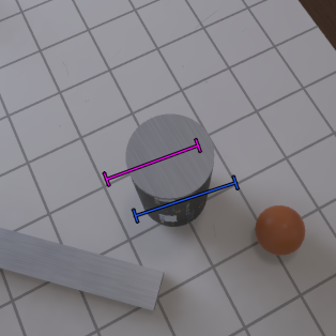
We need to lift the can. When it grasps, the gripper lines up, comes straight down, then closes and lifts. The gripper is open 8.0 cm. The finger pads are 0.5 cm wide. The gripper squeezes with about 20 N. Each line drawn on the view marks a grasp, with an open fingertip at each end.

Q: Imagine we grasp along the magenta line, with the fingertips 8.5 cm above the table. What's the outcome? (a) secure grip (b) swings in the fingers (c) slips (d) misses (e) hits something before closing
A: e
